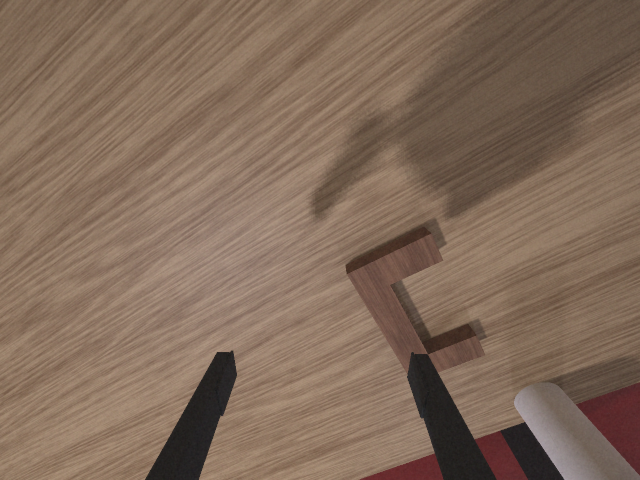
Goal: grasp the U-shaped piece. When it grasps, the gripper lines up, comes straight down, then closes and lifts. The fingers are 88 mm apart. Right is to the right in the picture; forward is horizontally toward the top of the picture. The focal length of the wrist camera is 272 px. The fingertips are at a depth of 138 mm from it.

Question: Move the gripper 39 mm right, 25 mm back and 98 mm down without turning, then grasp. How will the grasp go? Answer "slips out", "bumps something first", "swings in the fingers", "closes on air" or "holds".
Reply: holds

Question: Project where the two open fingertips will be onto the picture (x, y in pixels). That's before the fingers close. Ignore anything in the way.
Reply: (317, 295) and (418, 295)
